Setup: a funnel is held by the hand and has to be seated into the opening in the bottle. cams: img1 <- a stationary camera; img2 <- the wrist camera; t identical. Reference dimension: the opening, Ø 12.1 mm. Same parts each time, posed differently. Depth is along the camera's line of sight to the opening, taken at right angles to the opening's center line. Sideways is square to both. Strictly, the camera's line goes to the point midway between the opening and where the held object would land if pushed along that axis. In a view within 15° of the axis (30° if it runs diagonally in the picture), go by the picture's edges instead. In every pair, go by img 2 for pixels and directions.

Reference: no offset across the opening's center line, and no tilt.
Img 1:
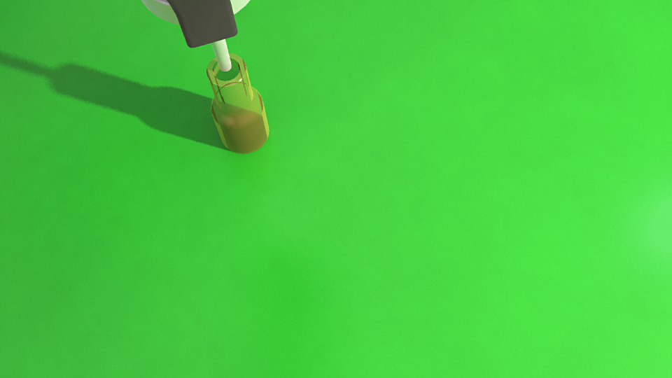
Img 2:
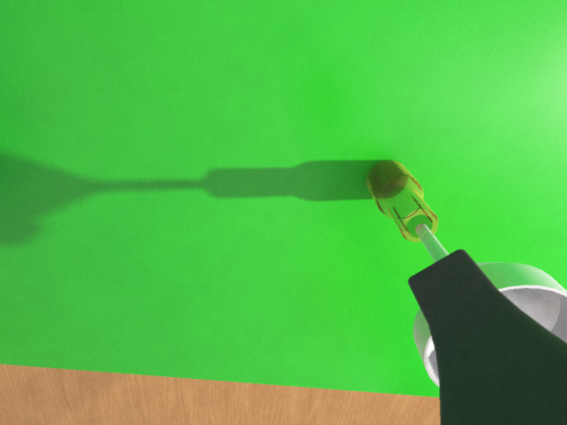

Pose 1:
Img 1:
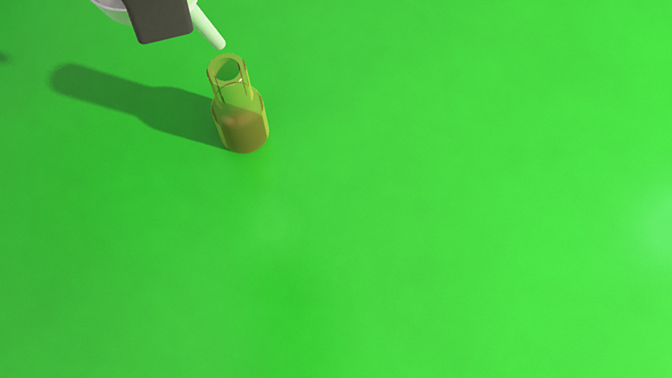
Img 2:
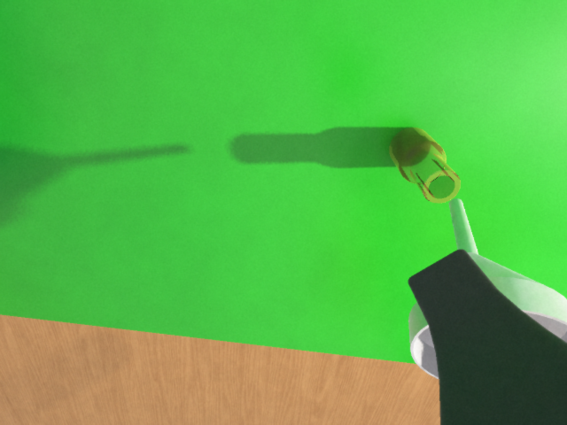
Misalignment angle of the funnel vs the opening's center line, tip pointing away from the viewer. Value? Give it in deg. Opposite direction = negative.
-3

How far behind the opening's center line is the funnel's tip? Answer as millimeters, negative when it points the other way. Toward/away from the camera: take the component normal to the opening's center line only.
-0.6

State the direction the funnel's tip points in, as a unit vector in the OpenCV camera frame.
[0.20, -0.65, 0.74]

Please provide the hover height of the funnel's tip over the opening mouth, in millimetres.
17.6 mm

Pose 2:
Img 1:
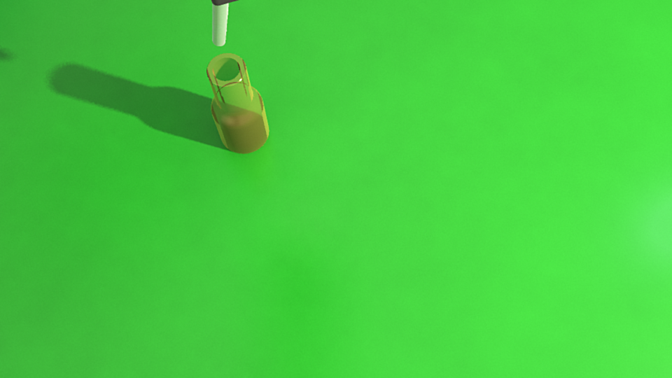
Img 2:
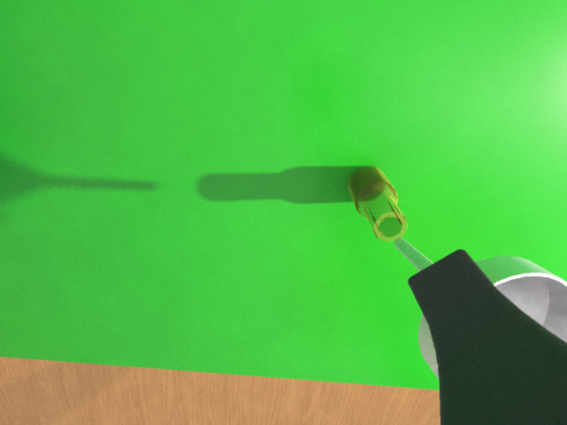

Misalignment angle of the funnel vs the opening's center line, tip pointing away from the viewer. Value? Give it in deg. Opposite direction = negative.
1

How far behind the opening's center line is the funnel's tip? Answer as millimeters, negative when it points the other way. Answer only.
-1.9

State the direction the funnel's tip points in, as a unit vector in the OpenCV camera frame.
[-0.16, -0.33, 0.93]

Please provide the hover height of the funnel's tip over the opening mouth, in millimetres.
18.0 mm

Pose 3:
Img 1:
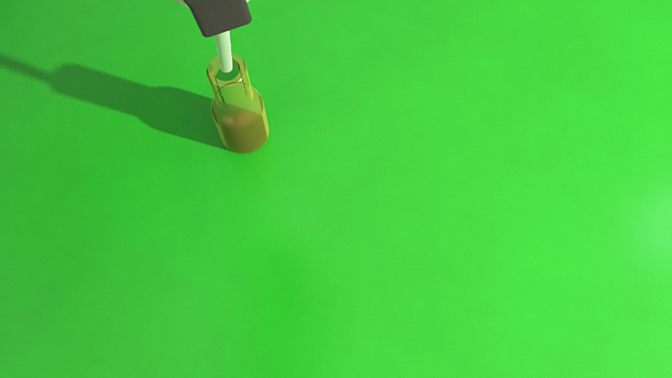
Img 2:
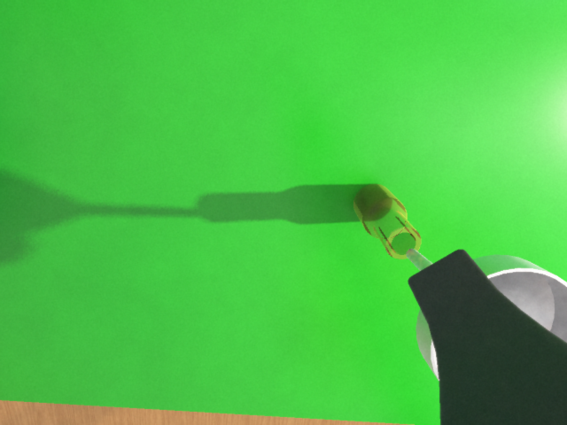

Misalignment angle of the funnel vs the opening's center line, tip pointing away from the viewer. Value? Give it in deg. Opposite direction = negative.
4

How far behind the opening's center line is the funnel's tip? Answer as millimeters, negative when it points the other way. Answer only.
3.2

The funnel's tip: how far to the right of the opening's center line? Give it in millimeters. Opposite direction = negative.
0.2

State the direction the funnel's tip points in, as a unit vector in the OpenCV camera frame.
[-0.05, -0.25, 0.97]

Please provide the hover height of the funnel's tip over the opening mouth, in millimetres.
5.7 mm
